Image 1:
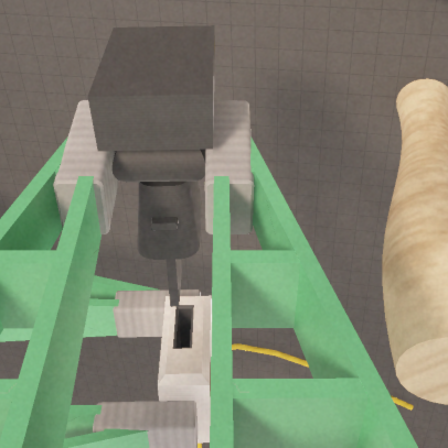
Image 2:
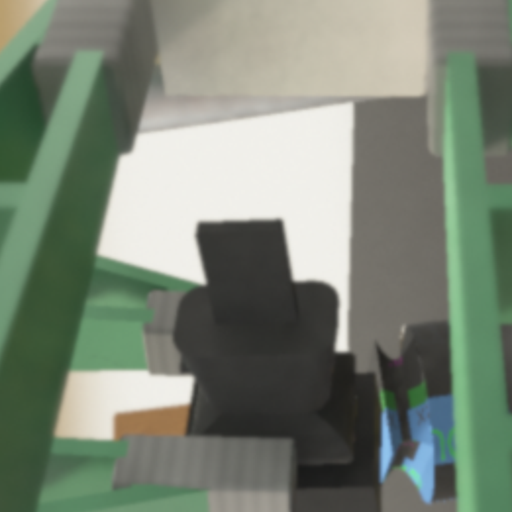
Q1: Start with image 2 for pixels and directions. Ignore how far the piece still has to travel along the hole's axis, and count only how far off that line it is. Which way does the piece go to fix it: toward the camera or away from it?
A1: Toward the camera, 2 mm.
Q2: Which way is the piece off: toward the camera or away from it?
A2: Away from the camera, 2 mm.
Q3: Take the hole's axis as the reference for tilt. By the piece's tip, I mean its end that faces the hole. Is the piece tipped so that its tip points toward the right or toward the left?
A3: Its tip points toward the left.
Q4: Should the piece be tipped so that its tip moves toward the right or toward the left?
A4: Its tip should move toward the right.
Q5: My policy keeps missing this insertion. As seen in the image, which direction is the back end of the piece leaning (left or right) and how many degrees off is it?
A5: Right, 3 degrees
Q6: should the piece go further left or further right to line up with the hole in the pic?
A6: further right
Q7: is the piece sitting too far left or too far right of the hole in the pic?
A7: too far left
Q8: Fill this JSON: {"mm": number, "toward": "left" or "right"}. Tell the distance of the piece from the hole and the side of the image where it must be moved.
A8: {"mm": 13, "toward": "right"}
